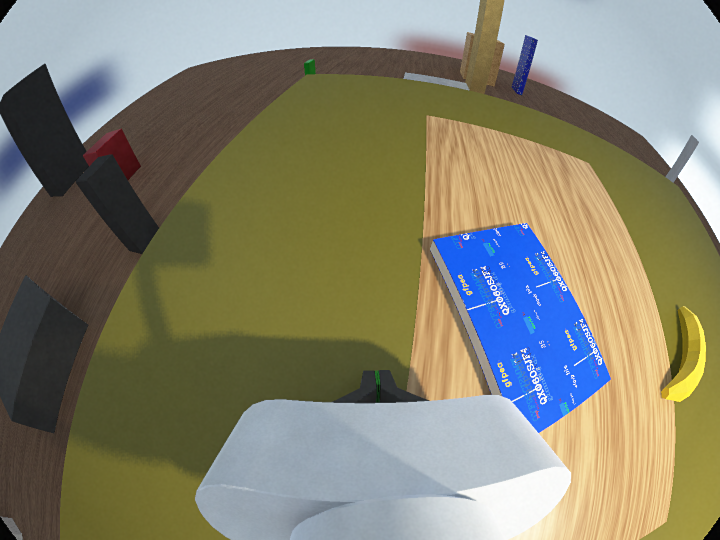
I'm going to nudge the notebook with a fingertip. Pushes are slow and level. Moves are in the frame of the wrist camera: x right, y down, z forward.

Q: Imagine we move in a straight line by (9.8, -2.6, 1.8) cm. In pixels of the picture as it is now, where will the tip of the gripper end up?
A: (516, 322)

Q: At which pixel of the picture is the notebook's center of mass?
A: (527, 315)

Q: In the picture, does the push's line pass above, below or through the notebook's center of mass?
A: Through it

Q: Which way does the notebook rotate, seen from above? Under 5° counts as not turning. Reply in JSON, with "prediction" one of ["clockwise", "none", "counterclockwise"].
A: {"prediction": "none"}
